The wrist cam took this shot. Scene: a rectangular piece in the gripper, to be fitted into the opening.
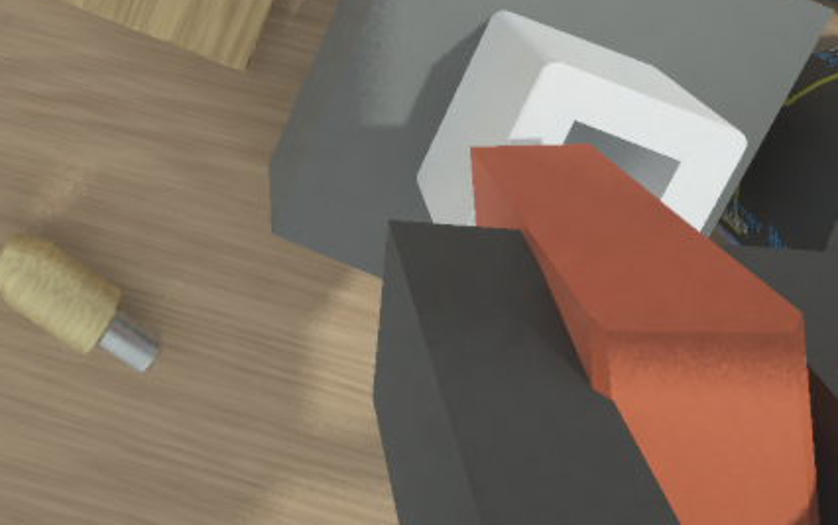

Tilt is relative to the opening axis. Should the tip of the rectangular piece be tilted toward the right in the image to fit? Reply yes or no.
no
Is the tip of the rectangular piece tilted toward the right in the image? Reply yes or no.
yes
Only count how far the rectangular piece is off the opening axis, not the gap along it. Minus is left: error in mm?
-11 mm
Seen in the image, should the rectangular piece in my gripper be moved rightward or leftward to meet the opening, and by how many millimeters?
Rightward, 11 mm
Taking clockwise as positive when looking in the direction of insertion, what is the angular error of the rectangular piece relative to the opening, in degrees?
-26°
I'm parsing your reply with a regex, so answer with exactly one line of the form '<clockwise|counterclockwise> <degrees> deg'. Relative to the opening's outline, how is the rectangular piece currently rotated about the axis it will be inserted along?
counterclockwise 26 deg
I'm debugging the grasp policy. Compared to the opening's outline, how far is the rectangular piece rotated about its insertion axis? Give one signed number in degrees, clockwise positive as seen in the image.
-26°
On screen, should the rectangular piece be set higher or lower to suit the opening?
lower
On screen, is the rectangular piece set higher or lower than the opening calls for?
higher
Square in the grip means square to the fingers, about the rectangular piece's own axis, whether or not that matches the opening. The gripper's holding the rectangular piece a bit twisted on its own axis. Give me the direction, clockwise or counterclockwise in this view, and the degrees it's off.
Counterclockwise, 7°
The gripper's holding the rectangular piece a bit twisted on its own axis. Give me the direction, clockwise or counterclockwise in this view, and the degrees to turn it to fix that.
Clockwise, 7°
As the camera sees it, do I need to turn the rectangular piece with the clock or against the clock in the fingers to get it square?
with
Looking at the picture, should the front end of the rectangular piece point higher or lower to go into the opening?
higher
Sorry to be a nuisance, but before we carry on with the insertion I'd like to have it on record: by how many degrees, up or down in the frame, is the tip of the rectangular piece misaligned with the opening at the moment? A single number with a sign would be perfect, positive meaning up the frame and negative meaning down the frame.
-9°
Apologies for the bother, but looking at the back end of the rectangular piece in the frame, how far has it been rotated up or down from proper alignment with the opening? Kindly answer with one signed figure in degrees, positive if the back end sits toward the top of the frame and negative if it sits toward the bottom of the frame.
+9°
